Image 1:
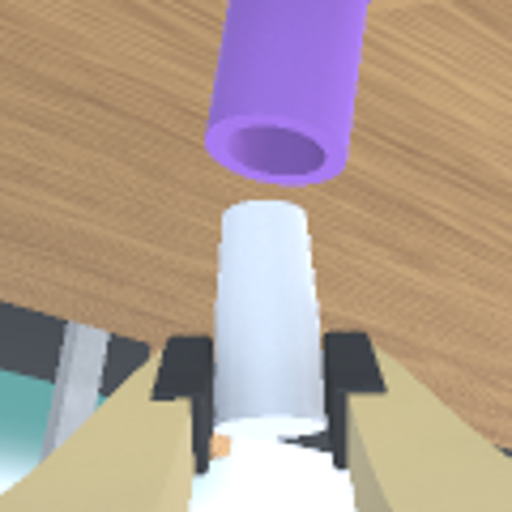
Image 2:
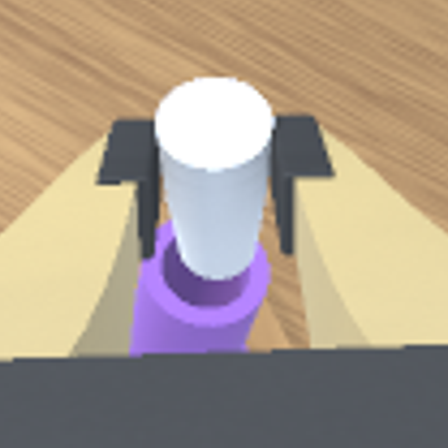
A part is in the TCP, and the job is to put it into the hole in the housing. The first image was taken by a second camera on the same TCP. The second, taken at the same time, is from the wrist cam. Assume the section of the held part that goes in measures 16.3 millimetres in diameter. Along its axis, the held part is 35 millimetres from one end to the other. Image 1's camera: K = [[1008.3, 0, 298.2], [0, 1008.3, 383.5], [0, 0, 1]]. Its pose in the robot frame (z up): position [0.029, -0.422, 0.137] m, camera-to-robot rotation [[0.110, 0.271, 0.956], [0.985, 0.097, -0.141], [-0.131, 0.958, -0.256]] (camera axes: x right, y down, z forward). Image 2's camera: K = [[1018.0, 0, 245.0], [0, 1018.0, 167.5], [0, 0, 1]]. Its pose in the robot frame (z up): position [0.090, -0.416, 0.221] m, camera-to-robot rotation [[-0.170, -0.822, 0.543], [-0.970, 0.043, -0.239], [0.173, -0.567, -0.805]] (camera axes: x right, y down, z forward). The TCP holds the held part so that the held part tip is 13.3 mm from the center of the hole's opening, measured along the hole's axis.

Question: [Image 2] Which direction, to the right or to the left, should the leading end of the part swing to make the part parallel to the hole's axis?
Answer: left
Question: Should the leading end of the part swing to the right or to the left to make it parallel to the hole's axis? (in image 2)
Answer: left
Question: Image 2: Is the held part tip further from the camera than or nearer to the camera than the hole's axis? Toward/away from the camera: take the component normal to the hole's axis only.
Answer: nearer
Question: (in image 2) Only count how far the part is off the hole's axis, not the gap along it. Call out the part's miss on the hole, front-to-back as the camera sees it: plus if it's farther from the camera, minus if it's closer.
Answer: -3 mm
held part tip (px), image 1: (264, 216)
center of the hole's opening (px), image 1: (275, 151)
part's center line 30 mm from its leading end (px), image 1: (269, 397)
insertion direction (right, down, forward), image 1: [0.13, -0.96, 0.26]
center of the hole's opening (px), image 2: (206, 267)
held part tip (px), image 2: (217, 245)
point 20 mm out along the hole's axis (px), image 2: (222, 210)
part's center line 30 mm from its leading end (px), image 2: (214, 141)
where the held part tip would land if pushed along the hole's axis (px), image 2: (206, 282)
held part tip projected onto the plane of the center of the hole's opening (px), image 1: (275, 142)
